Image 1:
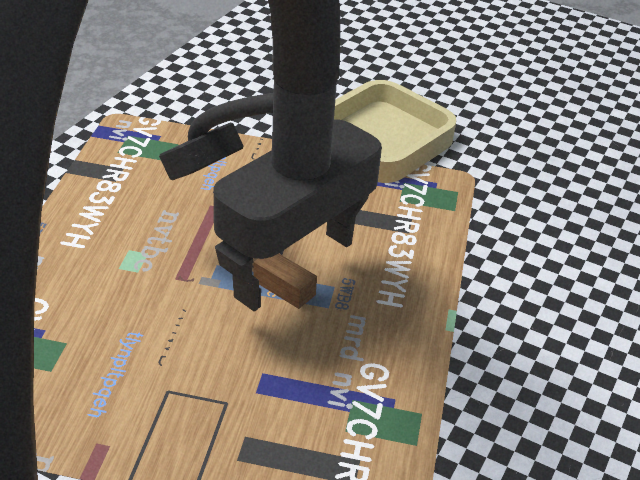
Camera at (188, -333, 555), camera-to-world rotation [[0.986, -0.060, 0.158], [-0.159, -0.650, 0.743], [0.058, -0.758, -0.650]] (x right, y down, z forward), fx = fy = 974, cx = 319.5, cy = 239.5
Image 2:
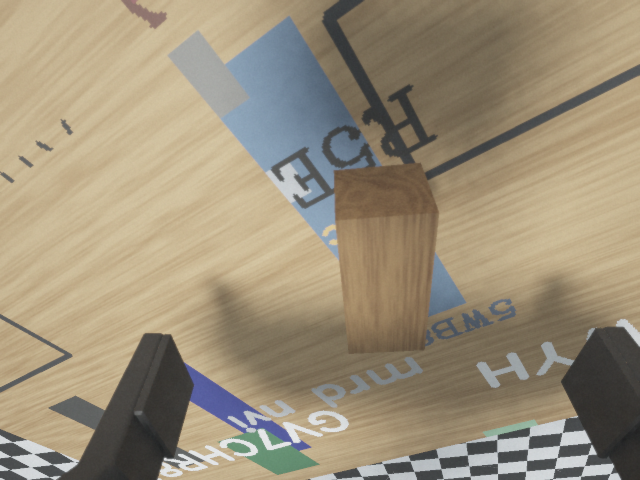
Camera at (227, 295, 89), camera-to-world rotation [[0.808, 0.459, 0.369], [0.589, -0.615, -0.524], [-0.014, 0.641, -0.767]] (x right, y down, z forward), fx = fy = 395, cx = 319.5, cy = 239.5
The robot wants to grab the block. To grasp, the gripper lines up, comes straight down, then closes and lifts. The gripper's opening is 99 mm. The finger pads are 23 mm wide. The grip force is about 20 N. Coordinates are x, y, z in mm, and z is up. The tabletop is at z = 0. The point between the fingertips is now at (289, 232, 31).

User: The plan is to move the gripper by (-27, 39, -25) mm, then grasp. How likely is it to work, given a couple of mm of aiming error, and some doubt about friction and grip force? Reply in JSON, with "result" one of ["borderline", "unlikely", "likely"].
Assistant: {"result": "borderline"}

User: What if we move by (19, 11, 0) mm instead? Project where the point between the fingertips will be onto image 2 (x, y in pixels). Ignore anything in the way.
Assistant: (460, 364)

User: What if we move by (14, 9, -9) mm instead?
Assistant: (432, 331)

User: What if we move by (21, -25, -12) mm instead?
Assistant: (370, 383)
